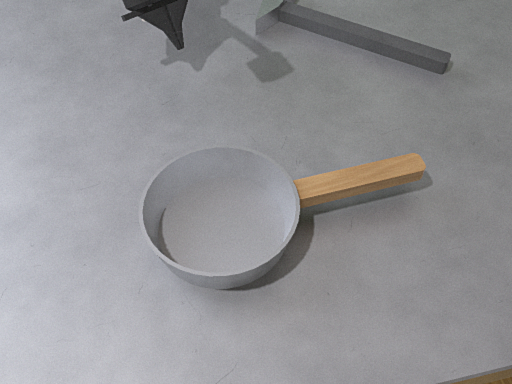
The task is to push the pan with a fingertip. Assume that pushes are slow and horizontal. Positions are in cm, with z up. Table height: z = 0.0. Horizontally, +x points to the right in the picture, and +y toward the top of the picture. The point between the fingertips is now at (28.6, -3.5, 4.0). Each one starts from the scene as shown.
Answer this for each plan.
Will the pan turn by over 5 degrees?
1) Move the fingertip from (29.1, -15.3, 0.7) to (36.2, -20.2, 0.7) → Yes.
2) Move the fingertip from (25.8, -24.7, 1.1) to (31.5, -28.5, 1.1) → Yes.
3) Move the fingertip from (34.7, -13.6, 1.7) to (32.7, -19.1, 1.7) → Yes.
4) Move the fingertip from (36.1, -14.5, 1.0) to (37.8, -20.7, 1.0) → Yes.
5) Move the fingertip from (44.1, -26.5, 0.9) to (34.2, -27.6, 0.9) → Yes.
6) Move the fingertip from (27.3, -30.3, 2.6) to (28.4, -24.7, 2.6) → Yes.
